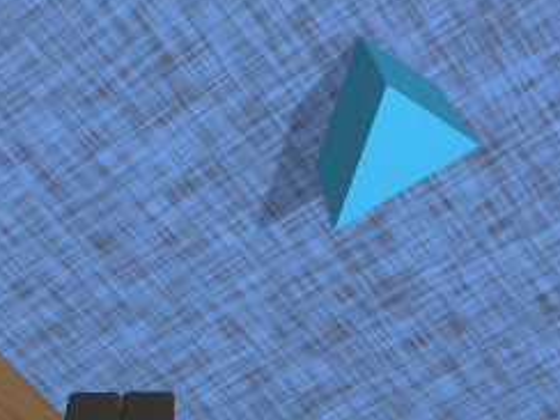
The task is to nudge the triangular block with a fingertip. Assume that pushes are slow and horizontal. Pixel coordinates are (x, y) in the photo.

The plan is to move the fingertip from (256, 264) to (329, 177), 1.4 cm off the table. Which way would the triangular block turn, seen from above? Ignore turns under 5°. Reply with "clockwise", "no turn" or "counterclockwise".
no turn
